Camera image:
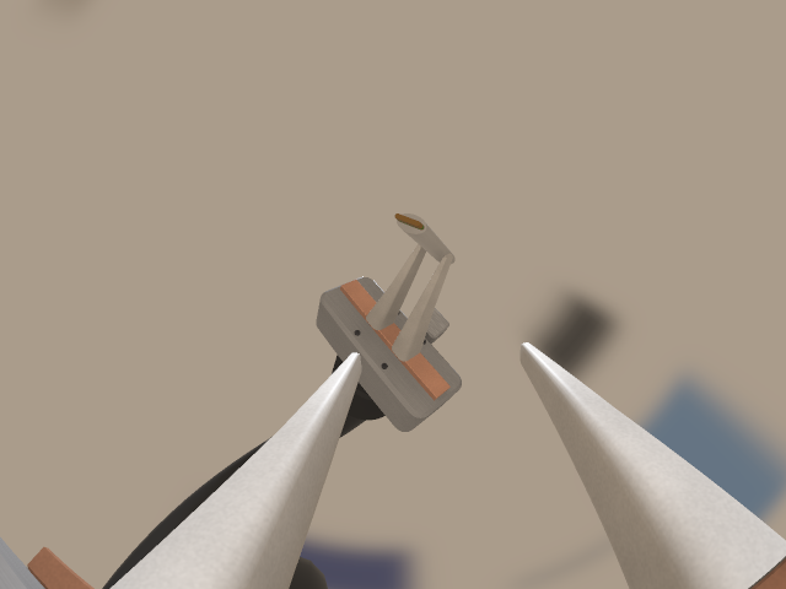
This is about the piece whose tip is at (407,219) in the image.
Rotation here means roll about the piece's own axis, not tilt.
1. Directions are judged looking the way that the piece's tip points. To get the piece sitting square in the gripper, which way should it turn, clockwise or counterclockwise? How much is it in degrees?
19 degrees counterclockwise
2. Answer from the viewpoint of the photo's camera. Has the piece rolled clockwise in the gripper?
No
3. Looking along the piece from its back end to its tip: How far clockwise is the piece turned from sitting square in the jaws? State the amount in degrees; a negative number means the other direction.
19
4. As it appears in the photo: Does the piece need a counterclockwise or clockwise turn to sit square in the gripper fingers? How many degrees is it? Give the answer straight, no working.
19 degrees clockwise
